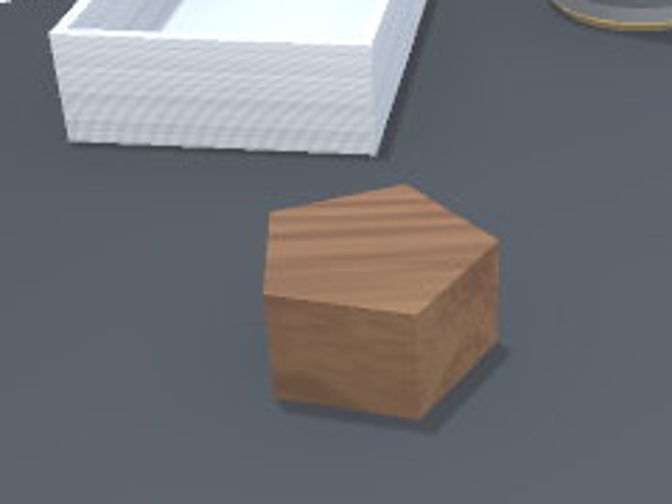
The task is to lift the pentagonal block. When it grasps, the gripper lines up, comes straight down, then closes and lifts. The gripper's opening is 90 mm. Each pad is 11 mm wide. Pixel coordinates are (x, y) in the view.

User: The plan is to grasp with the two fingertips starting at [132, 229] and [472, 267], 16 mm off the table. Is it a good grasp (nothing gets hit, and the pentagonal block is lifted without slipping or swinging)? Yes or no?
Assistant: No
